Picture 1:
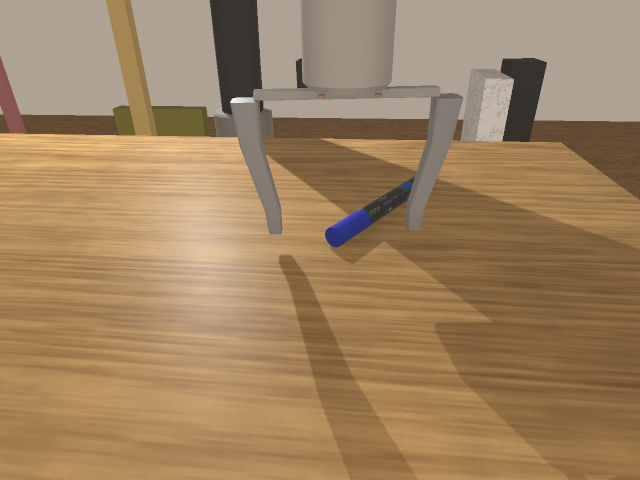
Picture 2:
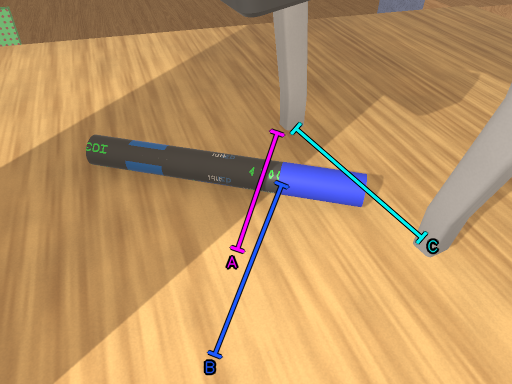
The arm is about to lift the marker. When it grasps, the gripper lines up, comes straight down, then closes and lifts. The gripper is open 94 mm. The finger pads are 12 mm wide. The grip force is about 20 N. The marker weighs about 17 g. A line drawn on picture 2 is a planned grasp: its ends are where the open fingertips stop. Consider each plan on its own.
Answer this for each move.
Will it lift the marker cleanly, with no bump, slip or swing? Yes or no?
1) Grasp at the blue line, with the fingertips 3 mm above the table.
No
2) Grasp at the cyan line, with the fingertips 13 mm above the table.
No
